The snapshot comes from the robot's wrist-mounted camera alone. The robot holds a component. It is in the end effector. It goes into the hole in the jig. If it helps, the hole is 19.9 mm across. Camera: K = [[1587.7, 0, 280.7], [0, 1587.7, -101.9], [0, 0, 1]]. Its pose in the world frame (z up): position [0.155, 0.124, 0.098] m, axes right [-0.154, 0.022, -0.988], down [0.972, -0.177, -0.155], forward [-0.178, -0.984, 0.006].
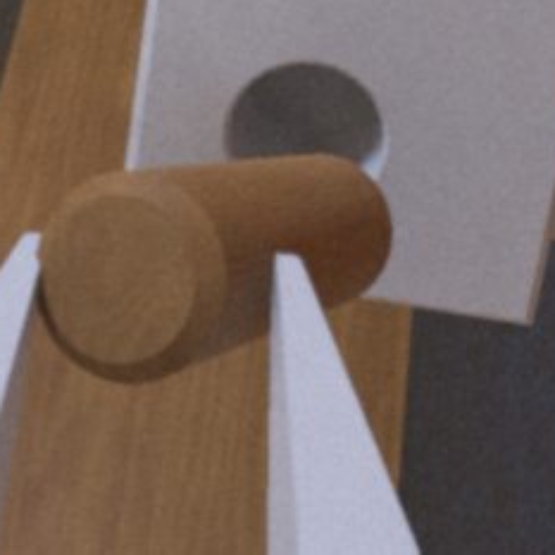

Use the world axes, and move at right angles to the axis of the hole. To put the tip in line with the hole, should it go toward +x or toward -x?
-x
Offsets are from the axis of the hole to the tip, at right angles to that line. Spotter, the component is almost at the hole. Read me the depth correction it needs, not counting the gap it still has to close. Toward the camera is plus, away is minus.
+5.4 mm
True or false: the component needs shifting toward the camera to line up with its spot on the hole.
True
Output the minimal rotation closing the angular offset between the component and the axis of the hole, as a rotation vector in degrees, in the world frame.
[-17, 9, -20]
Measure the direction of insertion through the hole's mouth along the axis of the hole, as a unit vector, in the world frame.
[-0.45, -0.89, 0.00]
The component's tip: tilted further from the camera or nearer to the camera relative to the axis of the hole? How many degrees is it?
Further, 23°
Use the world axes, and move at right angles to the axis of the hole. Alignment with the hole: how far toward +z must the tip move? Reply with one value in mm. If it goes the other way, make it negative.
3.6
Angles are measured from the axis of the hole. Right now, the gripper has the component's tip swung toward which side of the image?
Right
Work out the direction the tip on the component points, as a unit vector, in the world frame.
[-0.09, -0.94, -0.33]
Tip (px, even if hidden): (324, 228)
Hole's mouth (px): (305, 138)
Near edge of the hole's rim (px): (309, 66)
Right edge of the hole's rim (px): (383, 143)
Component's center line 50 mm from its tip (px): (165, 267)
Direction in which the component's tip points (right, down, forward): [0.32, 0.13, 0.94]
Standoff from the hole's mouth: 13.6 mm
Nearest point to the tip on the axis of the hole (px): (301, 186)
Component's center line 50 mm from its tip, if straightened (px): (311, 492)
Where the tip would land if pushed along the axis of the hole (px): (327, 178)
